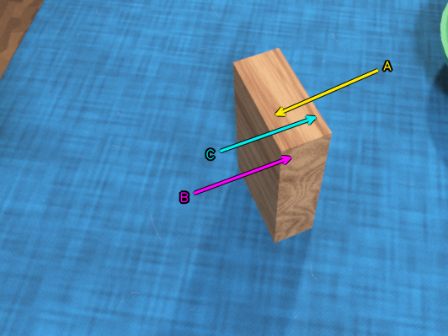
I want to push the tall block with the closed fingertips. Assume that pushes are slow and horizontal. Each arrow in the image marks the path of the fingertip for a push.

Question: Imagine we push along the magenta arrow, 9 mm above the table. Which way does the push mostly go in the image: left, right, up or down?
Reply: right

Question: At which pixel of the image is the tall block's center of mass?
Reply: (276, 153)

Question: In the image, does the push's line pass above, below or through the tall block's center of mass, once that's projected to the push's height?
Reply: Above it

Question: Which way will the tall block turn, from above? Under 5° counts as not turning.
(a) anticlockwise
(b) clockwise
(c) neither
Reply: b
